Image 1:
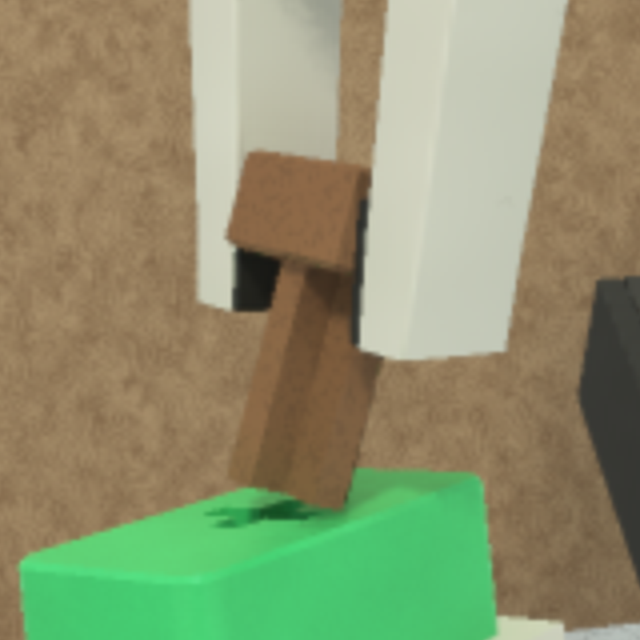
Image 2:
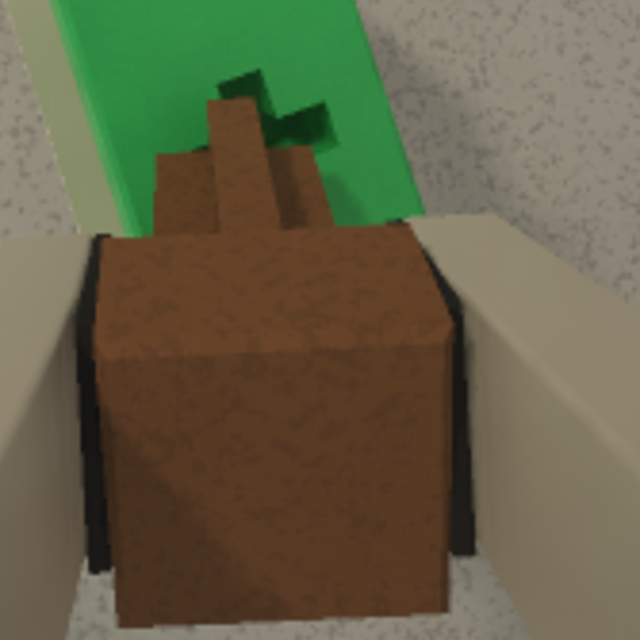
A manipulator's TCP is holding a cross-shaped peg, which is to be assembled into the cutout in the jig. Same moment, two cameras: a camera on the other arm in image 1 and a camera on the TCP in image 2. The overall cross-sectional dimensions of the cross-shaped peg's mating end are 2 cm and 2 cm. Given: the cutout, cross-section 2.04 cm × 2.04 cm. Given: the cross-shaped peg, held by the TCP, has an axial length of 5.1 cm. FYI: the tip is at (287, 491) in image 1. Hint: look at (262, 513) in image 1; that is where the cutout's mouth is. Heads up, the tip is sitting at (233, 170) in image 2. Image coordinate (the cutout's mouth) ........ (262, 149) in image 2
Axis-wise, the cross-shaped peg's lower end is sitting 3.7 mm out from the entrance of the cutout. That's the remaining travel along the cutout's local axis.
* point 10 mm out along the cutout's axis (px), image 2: (283, 163)
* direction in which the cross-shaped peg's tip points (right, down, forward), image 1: [-0.25, 0.96, -0.06]
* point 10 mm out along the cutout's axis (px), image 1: (256, 450)

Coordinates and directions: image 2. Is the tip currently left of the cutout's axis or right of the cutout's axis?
left

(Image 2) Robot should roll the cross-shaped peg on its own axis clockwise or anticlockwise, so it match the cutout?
anticlockwise

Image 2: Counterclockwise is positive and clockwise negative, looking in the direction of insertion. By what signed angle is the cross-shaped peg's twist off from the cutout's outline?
-14°

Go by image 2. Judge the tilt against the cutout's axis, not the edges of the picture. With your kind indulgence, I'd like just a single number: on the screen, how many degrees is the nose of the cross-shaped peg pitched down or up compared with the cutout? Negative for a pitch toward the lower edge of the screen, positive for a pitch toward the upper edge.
+18°

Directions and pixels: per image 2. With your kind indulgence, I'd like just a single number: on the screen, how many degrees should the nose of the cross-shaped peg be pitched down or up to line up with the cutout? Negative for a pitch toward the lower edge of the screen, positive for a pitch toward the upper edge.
-18°
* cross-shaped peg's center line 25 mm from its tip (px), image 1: (327, 336)
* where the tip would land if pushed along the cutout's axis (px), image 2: (227, 165)
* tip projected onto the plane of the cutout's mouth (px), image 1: (289, 514)

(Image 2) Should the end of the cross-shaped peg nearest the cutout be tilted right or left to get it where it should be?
left

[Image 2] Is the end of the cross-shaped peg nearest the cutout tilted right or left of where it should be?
right

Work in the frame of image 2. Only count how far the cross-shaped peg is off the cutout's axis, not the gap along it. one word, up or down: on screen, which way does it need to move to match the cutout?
up
